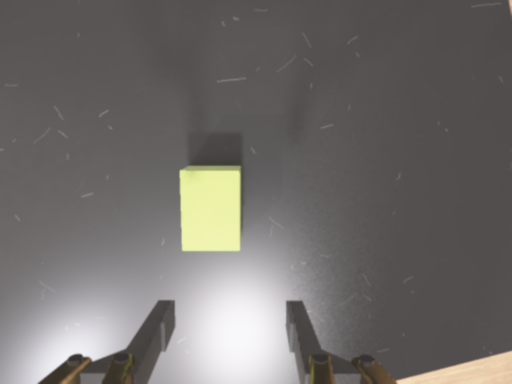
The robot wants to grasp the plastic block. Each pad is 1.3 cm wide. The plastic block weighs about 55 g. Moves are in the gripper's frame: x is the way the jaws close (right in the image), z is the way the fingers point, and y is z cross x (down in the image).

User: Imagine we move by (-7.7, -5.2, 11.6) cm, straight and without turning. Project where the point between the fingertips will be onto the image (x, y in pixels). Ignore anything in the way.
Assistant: (134, 170)

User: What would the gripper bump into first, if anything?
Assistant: The plastic block
